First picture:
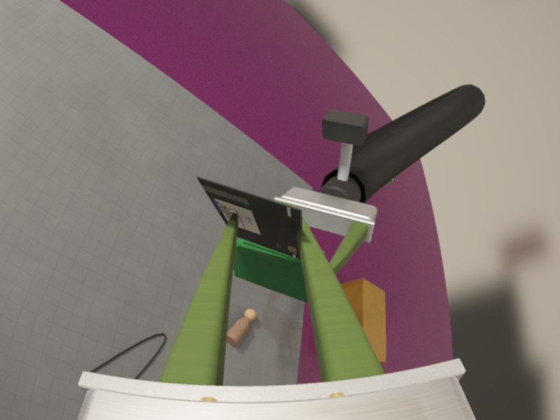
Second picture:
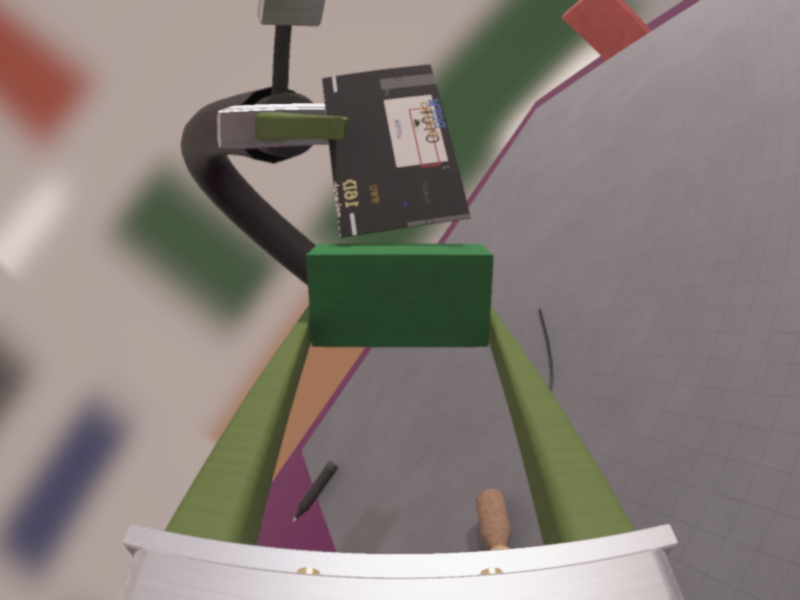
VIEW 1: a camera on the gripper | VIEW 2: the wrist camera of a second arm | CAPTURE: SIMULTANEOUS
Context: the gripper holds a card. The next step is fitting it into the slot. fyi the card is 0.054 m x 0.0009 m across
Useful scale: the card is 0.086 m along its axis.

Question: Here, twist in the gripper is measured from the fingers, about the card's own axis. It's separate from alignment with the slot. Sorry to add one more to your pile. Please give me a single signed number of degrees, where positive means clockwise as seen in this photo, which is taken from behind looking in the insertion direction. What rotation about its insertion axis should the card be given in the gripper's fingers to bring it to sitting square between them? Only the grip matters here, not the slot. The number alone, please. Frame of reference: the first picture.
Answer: -23.7
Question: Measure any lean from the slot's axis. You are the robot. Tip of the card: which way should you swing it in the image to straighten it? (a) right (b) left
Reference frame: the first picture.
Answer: b
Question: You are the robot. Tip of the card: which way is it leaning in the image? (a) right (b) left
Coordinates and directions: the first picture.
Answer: a
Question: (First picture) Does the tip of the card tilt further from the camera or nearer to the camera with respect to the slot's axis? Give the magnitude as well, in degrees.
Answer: further, 30.1°
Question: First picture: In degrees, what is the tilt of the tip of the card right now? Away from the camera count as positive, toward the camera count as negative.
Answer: +30.1°
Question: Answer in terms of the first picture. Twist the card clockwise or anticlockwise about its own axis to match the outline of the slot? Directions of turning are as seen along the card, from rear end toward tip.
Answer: clockwise
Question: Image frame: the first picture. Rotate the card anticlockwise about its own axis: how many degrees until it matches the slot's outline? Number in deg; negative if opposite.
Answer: -3.0
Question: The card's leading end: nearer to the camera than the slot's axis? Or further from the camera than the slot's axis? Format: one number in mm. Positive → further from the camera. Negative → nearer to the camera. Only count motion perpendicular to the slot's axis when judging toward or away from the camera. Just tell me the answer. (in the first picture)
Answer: -1.3
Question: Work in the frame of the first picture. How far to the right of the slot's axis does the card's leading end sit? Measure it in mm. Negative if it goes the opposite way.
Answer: -5.6
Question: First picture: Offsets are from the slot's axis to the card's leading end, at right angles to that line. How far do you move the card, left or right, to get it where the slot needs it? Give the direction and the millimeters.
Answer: 5.6 mm right
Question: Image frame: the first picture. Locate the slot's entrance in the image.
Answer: (275, 252)
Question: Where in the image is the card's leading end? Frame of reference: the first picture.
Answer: (267, 247)
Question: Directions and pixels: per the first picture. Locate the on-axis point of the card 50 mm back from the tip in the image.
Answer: (257, 221)
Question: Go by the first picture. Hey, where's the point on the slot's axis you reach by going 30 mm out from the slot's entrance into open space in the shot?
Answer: (274, 220)
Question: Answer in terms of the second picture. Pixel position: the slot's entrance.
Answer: (395, 245)
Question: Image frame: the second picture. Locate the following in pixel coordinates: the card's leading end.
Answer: (406, 227)
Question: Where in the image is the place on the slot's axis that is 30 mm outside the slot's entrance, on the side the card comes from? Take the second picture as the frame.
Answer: (395, 170)
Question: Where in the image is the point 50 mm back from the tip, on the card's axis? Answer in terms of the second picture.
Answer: (387, 127)
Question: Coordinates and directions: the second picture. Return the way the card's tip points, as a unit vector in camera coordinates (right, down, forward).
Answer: [0.16, 0.96, -0.21]
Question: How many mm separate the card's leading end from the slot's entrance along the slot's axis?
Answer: 6.8 mm
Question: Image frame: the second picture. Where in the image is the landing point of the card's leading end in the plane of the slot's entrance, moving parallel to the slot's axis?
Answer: (406, 244)
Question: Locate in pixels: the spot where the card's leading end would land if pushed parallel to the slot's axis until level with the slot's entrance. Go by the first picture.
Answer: (267, 254)
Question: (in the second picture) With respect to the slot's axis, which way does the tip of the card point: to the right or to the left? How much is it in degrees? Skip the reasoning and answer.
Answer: right, 9.5°
